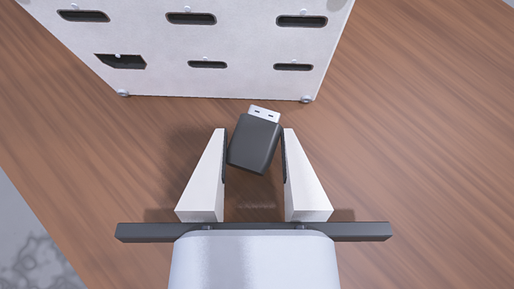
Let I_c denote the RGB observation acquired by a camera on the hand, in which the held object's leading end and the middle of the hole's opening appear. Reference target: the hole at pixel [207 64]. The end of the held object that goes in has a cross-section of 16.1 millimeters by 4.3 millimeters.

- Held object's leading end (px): x=265, y=110
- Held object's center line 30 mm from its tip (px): x=245, y=165
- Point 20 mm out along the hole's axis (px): x=203, y=104
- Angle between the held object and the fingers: 24°
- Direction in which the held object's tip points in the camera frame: [0.32, -0.90, 0.29]
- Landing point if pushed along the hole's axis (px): x=266, y=84
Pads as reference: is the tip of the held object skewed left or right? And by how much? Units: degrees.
Right, 19°
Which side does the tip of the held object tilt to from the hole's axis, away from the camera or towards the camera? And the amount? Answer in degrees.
Away, 1°
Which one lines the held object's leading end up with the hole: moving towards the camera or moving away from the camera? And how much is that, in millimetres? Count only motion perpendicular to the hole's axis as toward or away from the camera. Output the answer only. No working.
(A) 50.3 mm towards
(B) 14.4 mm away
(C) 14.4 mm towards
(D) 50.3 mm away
C
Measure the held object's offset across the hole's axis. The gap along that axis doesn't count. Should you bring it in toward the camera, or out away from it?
In toward the camera
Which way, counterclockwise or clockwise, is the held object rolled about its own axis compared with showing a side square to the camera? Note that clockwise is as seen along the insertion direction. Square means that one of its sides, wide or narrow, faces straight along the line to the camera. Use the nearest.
Counterclockwise
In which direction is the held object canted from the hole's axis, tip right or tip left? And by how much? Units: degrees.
Right, 16°
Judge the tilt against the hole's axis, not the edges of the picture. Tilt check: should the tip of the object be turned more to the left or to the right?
left
